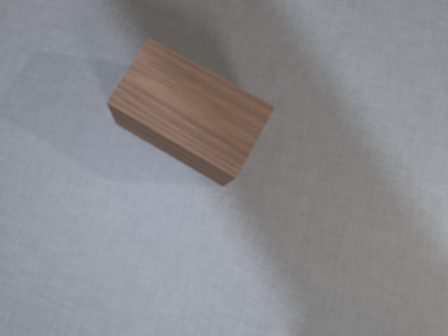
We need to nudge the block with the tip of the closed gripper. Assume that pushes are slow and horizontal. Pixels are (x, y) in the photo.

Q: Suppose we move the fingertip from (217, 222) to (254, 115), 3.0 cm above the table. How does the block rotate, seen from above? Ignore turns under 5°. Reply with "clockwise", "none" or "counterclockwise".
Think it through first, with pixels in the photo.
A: In the photo, it goes mostly up.
The center of mass is at (188, 116).
The push's line passes right of the center of mass.
Pushing up, right of the center of mass, turns it counterclockwise.
Answer: counterclockwise
